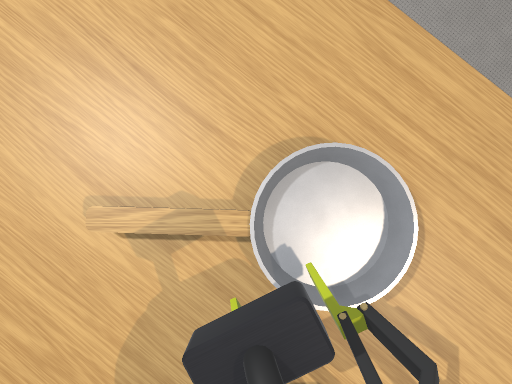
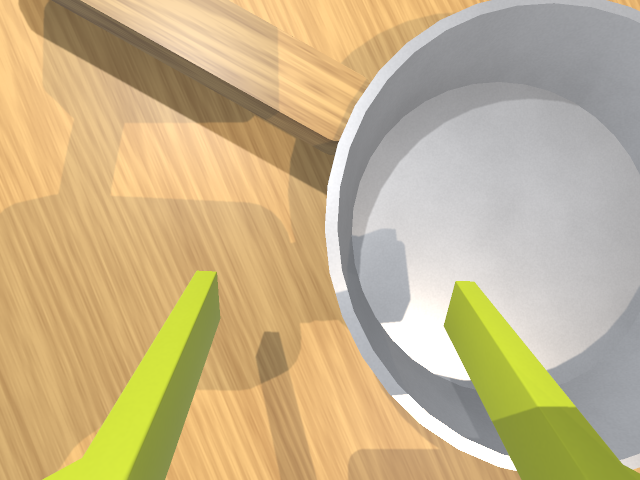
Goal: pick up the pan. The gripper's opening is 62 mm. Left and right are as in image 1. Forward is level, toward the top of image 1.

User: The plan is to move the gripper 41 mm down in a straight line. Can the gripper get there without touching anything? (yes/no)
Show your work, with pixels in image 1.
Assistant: Path of the gripper's tip: (273, 287) to (271, 275)
Height above the table: 38 mm to -3 mm
After 31 mm, a finger hits the pan at (309, 267).
Answer: no
